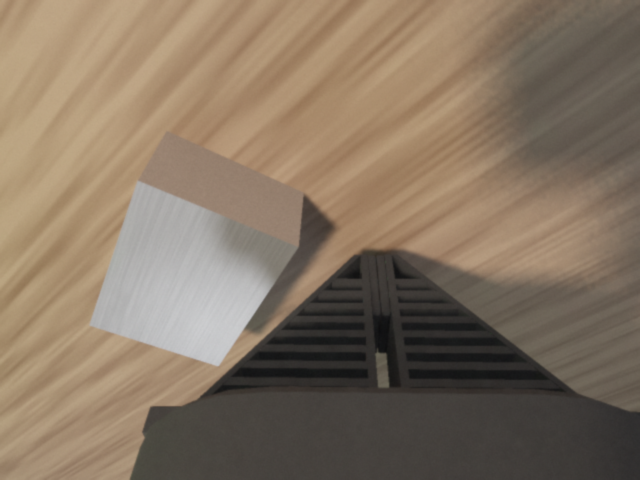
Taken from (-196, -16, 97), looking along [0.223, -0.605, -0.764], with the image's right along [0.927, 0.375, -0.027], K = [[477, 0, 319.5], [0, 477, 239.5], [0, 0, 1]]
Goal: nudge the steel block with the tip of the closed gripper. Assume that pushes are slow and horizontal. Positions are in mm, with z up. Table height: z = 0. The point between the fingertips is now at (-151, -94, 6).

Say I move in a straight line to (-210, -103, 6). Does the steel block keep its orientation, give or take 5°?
No.

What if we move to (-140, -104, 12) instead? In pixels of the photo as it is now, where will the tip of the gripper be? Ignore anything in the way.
(398, 326)
